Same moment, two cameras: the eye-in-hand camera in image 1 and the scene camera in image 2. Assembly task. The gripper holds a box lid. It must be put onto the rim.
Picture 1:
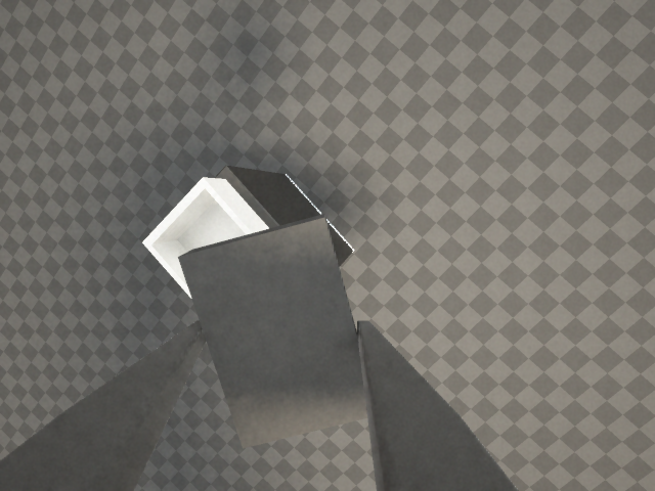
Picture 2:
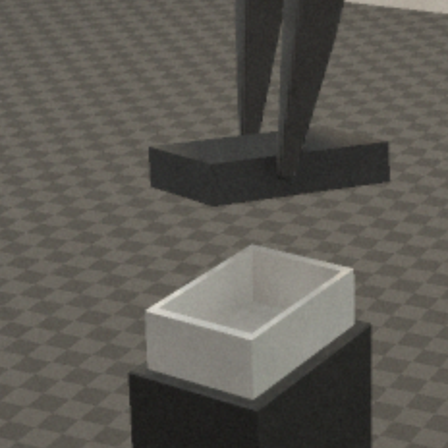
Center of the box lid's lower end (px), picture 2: (269,184)
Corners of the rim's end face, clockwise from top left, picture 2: (144,310), (251,244), (353,268), (251,340)
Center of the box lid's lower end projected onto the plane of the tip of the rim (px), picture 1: (301,305)
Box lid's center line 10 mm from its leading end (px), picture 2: (268,151)

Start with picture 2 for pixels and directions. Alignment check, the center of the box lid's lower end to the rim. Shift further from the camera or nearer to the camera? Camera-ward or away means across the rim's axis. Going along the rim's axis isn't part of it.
Nearer

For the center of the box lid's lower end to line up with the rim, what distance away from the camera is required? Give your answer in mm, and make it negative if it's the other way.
-33.2
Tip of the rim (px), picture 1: (219,265)
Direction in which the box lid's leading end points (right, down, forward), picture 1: [0.00, -0.16, 0.99]
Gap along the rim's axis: 18.8 mm

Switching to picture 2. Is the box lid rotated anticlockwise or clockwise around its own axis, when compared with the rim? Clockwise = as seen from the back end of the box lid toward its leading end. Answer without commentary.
Clockwise
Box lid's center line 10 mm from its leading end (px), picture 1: (282,335)

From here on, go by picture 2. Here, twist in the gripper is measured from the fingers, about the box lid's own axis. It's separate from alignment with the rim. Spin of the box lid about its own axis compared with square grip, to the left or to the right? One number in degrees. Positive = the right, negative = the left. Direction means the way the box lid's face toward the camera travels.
15.1
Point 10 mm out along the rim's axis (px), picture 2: (251,257)

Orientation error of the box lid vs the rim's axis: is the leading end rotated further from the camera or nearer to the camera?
Nearer
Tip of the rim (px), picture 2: (251,289)
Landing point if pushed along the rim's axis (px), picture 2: (270,242)
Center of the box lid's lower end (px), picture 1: (286,323)

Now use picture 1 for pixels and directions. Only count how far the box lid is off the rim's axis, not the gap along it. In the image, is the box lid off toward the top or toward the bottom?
Bottom

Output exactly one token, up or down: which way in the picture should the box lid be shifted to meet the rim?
up

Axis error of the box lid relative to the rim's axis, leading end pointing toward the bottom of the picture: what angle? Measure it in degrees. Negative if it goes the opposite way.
-1.7

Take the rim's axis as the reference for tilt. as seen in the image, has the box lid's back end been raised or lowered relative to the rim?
it's been lowered.
